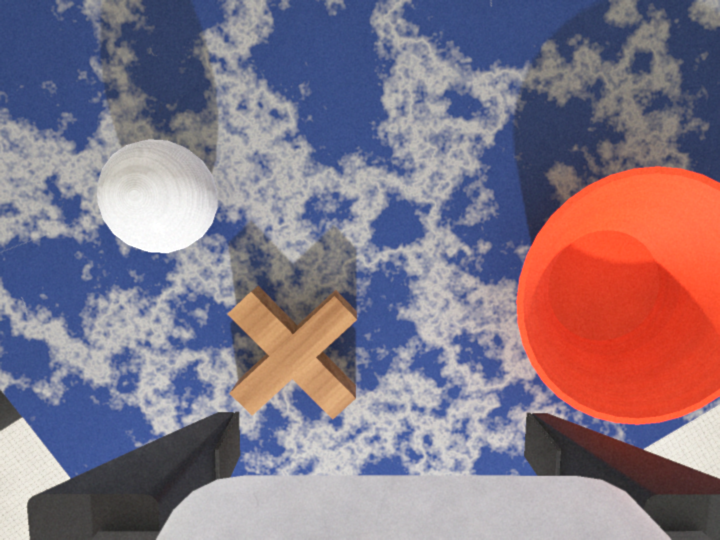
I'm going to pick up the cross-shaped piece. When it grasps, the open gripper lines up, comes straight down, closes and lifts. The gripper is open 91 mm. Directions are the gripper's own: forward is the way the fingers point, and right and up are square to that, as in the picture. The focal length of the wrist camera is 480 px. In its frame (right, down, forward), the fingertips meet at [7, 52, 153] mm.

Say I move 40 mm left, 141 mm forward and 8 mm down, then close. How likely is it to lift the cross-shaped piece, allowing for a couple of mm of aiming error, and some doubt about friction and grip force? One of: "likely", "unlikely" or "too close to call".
likely
